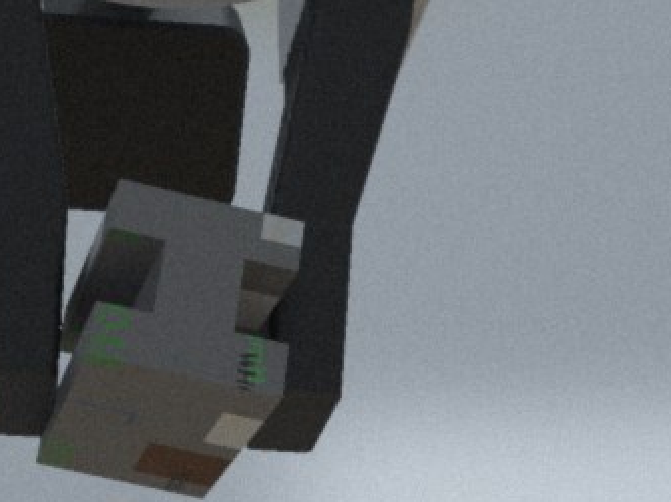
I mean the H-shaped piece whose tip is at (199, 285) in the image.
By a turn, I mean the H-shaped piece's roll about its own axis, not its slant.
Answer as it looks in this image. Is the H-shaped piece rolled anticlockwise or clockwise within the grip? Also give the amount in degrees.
7 deg clockwise

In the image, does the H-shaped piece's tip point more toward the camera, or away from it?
toward
